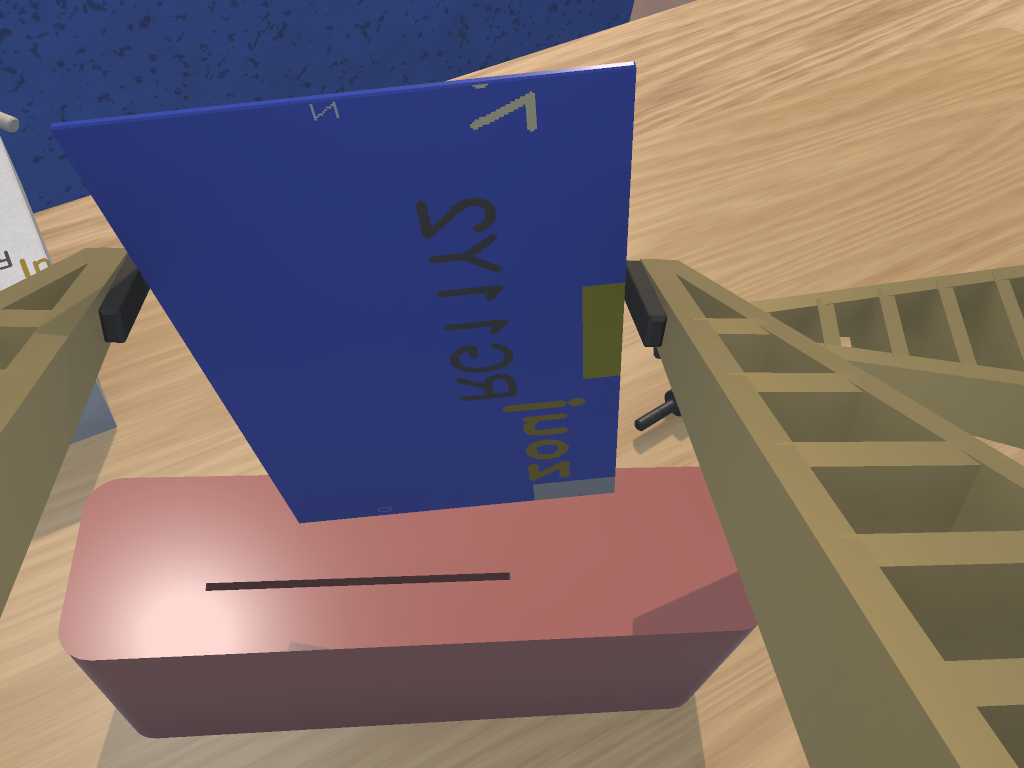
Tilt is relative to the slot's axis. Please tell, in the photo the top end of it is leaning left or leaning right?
left

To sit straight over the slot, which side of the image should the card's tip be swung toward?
Left

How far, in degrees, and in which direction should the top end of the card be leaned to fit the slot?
10° to the right

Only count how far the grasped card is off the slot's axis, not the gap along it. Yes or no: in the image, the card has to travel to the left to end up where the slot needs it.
Yes

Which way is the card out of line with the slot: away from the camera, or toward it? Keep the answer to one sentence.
It is out of line away from the camera.

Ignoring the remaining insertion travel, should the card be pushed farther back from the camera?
No.
